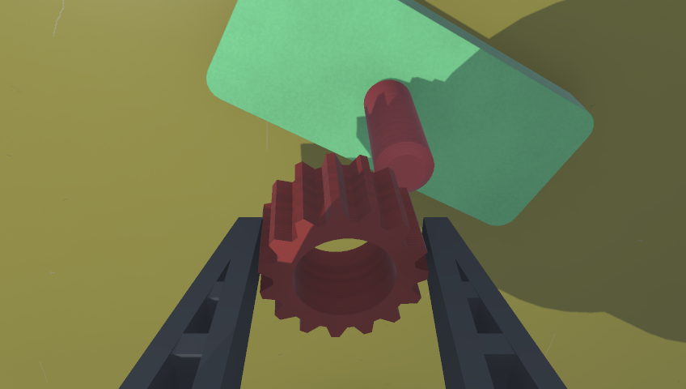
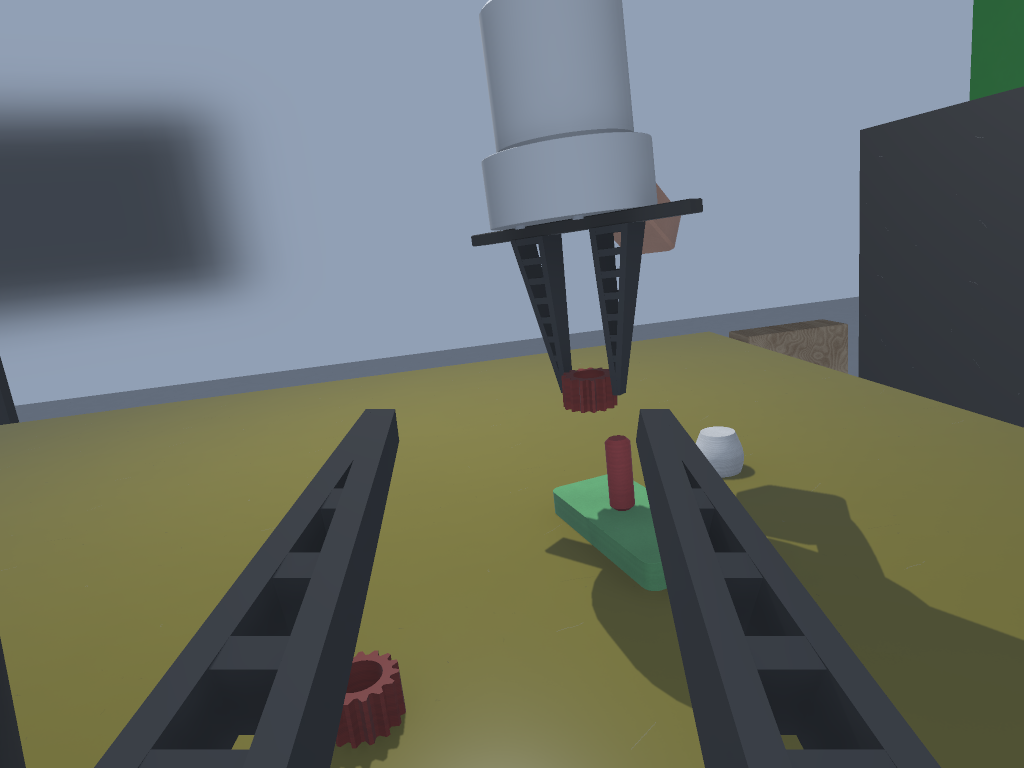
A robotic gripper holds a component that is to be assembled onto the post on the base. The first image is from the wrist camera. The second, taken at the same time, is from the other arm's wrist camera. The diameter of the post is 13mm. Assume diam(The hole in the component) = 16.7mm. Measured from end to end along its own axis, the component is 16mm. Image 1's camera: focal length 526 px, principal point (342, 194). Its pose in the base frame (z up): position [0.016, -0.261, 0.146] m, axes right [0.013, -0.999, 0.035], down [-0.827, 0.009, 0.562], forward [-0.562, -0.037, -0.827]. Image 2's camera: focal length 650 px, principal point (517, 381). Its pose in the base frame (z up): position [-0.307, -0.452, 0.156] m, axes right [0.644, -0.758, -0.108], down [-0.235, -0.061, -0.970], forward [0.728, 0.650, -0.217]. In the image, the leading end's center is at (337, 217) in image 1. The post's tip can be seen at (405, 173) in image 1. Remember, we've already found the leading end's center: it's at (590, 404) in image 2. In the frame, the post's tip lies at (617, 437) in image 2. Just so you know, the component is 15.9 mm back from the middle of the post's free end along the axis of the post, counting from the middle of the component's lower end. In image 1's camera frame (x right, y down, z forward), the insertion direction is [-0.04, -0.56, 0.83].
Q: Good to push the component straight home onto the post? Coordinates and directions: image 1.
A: Not yet. Swing the component's tail end 2.2° to the left, pivoting on its leading end. Shift the component 14.5 mm to the right and 2.8 mm further from the camera. Then push it straight on.
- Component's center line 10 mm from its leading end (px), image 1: (341, 253)
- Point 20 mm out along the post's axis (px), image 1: (420, 231)
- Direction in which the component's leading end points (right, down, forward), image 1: [-0.08, -0.57, 0.82]
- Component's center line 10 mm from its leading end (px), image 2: (589, 386)
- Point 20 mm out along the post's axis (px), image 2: (614, 399)
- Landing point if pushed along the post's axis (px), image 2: (593, 434)
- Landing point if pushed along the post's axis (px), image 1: (335, 172)
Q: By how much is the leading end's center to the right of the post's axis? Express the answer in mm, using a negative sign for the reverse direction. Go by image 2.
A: -12.0
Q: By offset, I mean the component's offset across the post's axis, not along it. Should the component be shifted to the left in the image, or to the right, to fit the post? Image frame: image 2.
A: It should be shifted to the right.
